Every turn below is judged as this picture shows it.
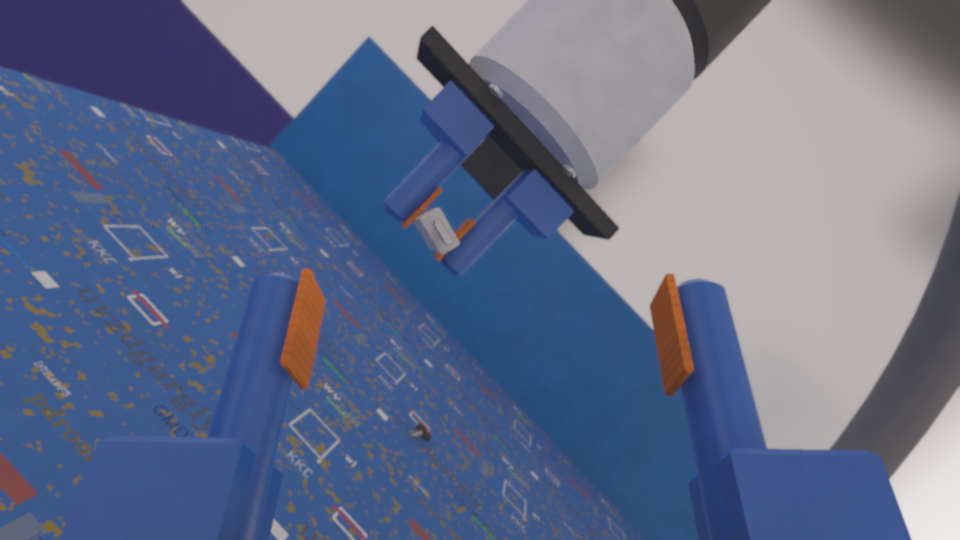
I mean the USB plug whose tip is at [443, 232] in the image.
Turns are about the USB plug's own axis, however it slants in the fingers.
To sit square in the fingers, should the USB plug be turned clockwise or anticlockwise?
Anticlockwise
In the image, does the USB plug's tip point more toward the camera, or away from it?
Toward
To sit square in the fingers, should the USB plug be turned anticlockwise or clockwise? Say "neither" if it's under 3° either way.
Anticlockwise
